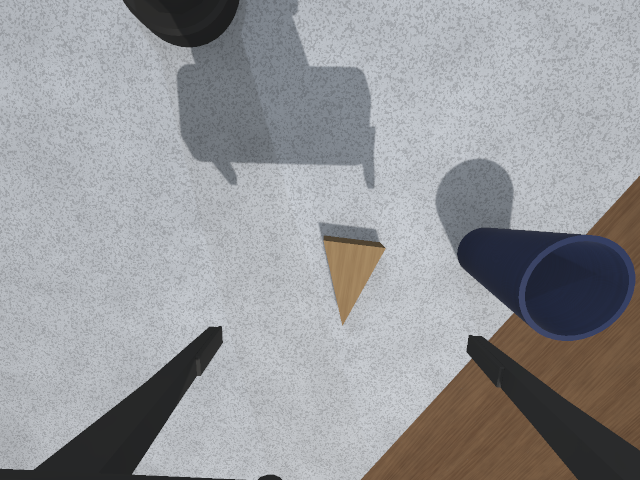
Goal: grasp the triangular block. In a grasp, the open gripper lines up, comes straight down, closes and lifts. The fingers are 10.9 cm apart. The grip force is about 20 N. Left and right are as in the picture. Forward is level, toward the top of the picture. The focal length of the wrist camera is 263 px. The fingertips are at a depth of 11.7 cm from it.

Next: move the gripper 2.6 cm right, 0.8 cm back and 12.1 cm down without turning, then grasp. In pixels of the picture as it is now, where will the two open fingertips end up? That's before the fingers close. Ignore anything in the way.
[303, 269] and [424, 273]

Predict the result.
It's held firmly, and lifts cleanly.

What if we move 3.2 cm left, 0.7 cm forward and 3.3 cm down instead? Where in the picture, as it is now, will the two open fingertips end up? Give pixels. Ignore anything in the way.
[189, 291] and [380, 297]

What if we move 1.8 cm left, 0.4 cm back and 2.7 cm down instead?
[210, 313] and [407, 320]
